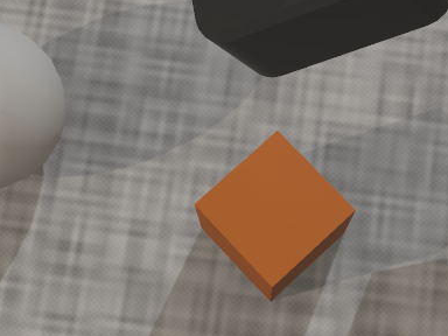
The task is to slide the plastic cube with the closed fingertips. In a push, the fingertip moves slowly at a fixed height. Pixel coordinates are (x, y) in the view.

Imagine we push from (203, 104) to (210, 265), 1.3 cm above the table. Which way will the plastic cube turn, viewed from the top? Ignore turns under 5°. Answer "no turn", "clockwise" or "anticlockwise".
anticlockwise
